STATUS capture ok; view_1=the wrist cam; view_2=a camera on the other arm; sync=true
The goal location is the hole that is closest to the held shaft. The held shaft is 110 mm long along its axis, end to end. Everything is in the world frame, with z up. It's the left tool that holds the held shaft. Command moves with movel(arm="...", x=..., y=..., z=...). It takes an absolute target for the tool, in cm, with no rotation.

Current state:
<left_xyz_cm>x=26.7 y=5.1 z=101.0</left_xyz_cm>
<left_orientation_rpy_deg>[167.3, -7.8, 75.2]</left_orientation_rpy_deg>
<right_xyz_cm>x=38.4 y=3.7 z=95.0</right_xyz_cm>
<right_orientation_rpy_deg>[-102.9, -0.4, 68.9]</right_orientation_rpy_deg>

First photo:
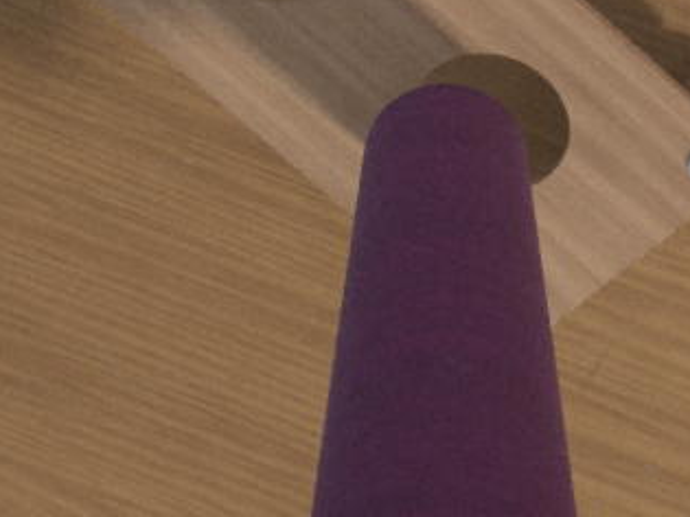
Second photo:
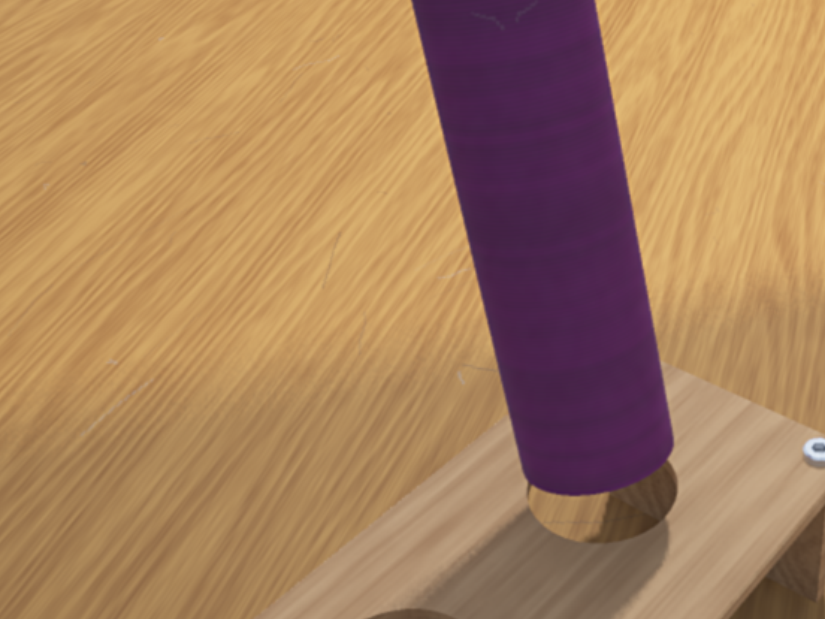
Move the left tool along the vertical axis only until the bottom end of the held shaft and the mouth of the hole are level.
movel(arm="left", x=26.7, y=5.1, z=99.8)

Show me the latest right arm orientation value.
[-102.9, -0.4, 68.9]
